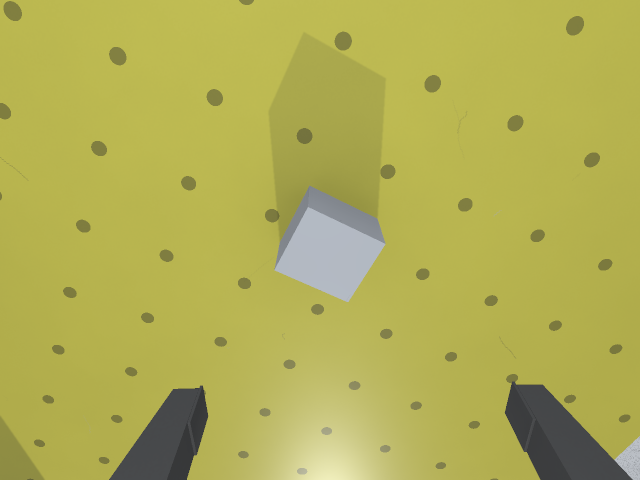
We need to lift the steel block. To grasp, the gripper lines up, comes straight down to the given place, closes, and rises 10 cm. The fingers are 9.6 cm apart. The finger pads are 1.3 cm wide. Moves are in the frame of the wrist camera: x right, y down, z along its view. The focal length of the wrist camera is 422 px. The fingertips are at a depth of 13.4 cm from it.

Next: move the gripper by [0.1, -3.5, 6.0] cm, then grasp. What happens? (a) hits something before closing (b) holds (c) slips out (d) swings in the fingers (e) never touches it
c
